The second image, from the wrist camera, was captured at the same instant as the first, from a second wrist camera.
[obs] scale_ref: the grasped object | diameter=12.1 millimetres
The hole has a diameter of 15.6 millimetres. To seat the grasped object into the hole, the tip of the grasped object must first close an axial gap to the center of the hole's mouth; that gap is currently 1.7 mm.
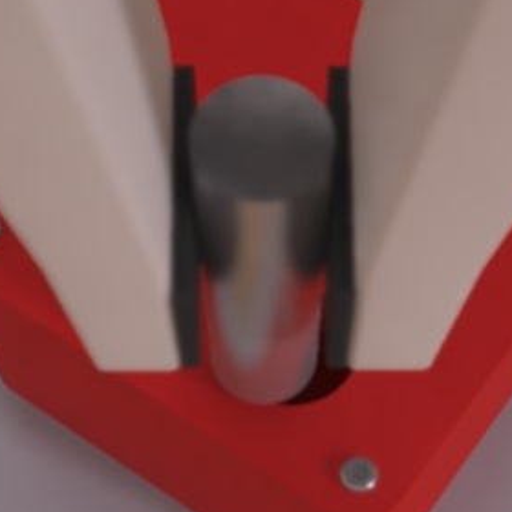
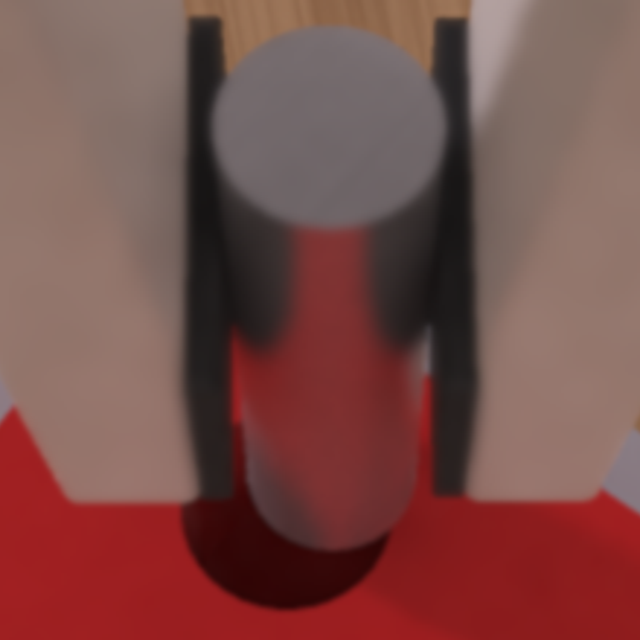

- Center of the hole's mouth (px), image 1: [292, 344]
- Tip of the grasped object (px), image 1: [263, 355]
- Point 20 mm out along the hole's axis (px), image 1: [294, 250]
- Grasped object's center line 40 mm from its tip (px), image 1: [261, 146]
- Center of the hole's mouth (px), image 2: [287, 509]
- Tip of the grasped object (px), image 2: [332, 471]
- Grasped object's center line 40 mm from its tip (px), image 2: [329, 137]
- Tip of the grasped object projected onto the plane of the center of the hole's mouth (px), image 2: [332, 481]
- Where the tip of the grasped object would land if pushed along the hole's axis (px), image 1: [263, 361]
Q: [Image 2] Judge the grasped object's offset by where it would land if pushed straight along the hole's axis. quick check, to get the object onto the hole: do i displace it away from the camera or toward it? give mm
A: toward the camera, 2 mm
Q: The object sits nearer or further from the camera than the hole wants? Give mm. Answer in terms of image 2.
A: Further, 2 mm.
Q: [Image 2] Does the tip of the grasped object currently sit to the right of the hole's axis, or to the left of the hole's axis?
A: Right
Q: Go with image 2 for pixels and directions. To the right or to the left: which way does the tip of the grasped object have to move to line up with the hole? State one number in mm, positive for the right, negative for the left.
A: -3
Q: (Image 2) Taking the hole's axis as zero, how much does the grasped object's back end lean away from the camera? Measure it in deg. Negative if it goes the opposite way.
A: 2
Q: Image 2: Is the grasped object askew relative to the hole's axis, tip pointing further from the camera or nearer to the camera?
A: Nearer
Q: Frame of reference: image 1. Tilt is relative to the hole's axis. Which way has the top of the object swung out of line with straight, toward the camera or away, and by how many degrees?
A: Toward the camera, 2°
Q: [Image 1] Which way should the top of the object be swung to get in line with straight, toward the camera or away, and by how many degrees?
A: Away from the camera, 2°
